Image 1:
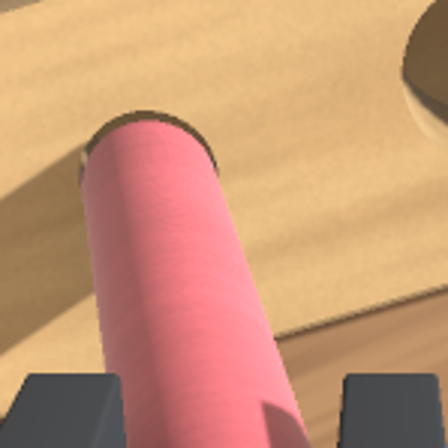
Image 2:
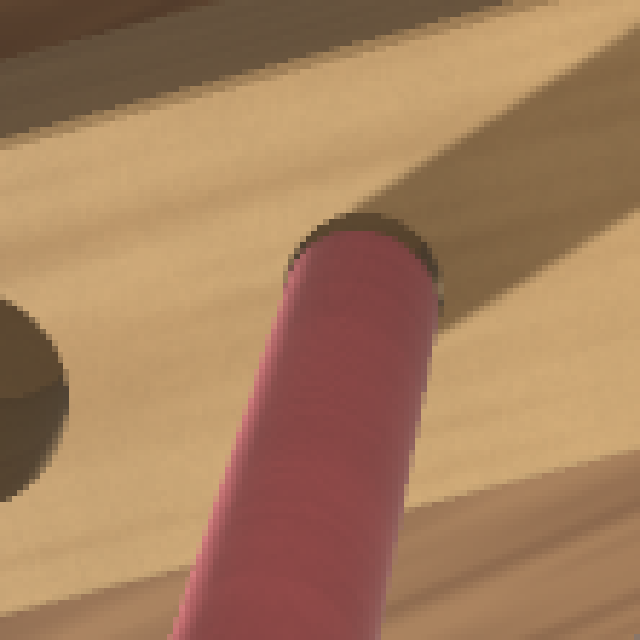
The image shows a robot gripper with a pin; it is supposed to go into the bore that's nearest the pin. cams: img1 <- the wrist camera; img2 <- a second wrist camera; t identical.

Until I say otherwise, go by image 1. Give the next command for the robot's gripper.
Swing the pin's tail end 6° left and 3° farther from the camera, pivoting on its leading end. Then guide it straight in.

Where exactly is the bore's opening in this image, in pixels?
(149, 177)

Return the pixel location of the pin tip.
(148, 184)

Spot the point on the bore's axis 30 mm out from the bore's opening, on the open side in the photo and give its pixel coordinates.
(133, 290)

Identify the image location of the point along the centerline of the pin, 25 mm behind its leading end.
(168, 264)

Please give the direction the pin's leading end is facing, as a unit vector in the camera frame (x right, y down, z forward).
[-0.19, -0.43, 0.88]

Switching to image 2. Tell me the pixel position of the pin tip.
(362, 301)

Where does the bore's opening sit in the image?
(363, 292)

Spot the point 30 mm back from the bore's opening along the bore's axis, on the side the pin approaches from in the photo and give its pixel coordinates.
(359, 473)

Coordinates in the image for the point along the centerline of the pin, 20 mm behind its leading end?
(330, 426)

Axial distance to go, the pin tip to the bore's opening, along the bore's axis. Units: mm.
1.8 mm

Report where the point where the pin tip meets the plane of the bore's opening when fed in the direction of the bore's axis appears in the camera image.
(362, 291)

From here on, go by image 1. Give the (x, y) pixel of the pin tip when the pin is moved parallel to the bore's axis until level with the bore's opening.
(149, 178)

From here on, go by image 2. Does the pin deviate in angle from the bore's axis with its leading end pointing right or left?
right

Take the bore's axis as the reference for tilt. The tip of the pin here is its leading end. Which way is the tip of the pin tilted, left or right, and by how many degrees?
Right, 6 degrees
